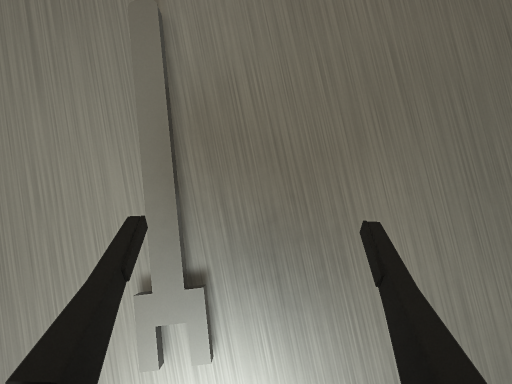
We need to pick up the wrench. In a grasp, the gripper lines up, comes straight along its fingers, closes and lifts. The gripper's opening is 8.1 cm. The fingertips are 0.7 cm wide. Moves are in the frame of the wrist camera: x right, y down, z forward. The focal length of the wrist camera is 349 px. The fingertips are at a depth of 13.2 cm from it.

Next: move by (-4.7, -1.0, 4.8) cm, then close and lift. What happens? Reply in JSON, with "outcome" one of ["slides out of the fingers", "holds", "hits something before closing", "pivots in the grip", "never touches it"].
{"outcome": "holds"}

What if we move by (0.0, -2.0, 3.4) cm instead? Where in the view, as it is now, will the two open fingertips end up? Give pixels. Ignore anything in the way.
(168, 172) and (339, 176)

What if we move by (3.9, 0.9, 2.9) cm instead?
(251, 234) and (426, 238)

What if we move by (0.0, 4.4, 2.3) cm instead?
(162, 317) and (345, 321)

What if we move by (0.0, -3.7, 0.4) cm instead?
(150, 125) and (357, 130)
